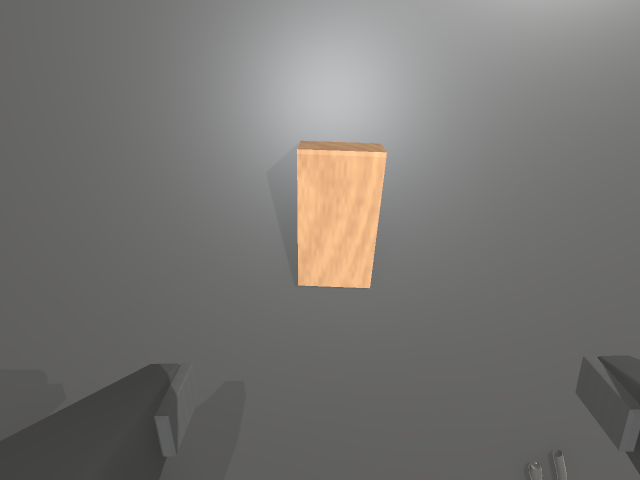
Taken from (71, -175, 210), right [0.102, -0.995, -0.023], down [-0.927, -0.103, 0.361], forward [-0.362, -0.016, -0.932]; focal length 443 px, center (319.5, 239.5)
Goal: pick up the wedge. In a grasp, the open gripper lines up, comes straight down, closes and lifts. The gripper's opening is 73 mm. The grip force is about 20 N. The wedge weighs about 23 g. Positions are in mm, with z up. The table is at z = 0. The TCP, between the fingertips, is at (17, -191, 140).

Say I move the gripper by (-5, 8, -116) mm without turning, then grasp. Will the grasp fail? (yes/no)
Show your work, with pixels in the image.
Open fingertips: (252, 216) and (418, 211)
Their height above the table: 24 mm
Way in: clear.
Between the pads: nothing. They close 6 mm short of it.
Answer: yes

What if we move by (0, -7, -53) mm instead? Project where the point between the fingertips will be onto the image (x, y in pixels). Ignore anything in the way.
(386, 265)
